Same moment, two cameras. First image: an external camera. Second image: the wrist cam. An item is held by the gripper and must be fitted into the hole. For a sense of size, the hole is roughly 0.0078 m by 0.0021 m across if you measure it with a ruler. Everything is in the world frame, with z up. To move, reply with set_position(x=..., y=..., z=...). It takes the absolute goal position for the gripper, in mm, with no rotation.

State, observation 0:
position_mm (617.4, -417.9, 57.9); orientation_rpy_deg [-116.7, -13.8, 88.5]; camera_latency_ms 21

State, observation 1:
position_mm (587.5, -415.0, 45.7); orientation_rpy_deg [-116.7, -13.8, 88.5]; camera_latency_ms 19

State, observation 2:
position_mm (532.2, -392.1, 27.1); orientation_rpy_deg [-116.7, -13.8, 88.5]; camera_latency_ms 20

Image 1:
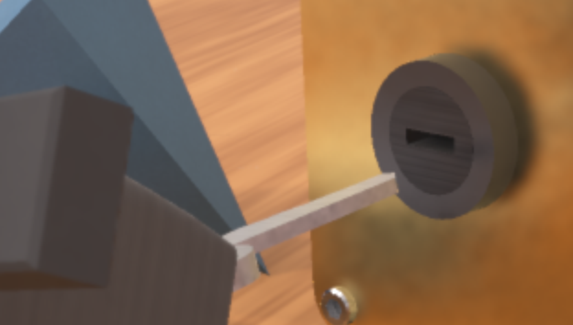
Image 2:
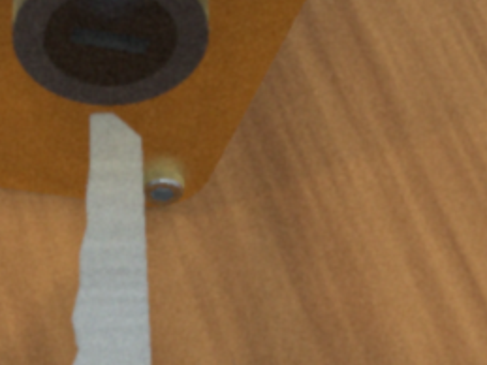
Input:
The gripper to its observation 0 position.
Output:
set_position(x=617.4, y=-417.9, z=57.9)
